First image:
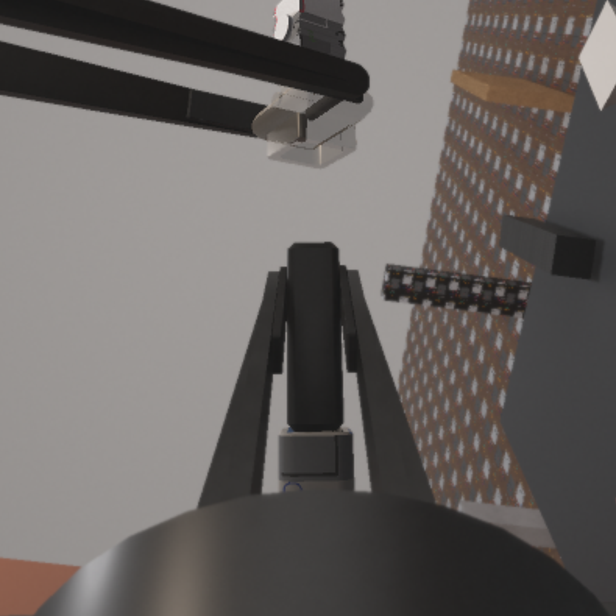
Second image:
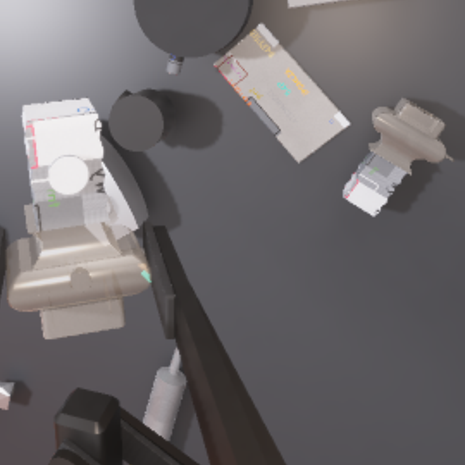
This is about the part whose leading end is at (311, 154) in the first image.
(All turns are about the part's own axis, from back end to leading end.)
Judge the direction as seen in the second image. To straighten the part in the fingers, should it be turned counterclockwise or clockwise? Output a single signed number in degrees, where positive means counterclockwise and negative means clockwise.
-6
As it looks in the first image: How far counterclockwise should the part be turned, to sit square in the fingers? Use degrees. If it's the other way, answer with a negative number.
6
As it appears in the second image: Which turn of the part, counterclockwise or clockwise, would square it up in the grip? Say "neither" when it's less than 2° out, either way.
Clockwise
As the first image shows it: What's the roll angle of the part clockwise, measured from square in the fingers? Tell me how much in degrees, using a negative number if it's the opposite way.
6
